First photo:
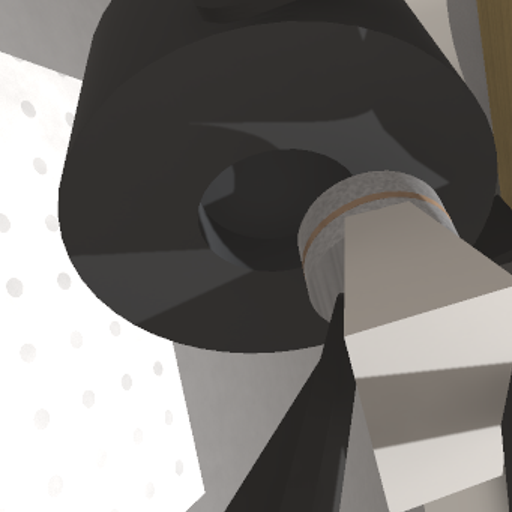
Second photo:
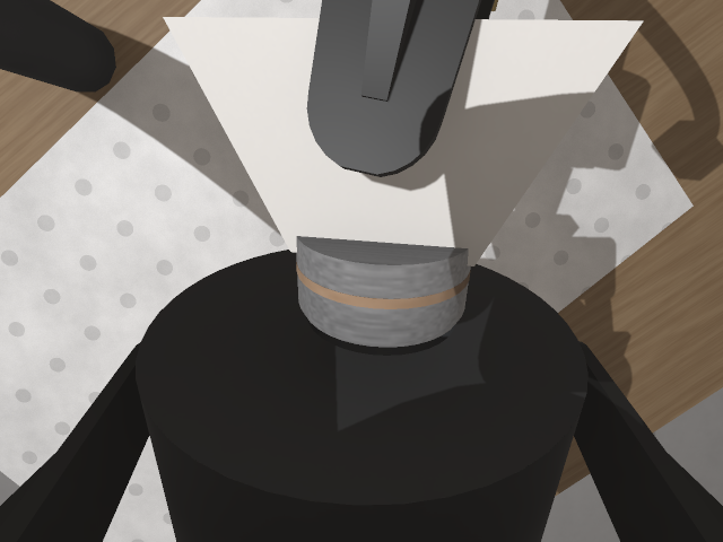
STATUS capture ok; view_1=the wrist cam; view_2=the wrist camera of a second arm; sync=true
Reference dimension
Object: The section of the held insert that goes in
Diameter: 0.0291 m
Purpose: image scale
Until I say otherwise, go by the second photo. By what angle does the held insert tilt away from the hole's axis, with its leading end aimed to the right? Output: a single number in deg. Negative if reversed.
0
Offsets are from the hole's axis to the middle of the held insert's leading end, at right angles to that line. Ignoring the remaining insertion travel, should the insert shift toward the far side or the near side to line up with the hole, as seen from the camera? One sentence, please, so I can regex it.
It should shift toward the far side.
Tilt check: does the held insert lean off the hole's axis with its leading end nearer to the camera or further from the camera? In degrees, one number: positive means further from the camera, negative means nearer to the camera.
0
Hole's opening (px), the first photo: [284, 215]
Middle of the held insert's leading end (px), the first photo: [371, 227]
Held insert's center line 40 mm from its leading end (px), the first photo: [437, 406]
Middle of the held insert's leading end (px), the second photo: [380, 302]
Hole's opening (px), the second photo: [381, 311]
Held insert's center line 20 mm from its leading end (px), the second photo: [386, 192]
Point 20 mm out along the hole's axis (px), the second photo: [384, 225]
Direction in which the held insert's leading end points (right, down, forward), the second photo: [-0.02, 0.91, 0.42]
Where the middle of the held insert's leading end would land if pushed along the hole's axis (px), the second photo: [378, 353]
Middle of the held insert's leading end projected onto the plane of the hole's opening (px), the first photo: [358, 192]
